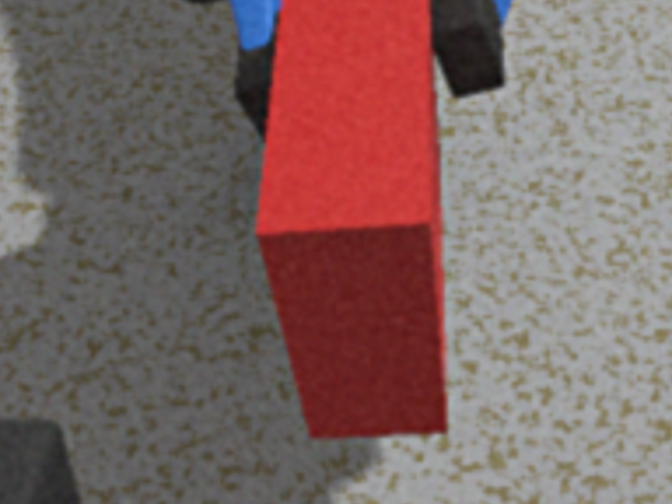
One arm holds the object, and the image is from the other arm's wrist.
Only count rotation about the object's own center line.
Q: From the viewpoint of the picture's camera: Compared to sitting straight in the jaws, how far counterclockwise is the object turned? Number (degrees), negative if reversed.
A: -14
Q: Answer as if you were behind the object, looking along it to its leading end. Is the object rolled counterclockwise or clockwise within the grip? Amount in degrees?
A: 14° counterclockwise
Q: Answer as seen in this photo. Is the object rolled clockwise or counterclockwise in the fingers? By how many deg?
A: 14° clockwise
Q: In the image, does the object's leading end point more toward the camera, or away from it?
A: Toward
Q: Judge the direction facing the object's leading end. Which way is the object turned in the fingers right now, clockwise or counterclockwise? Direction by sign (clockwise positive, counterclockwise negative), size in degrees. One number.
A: 14
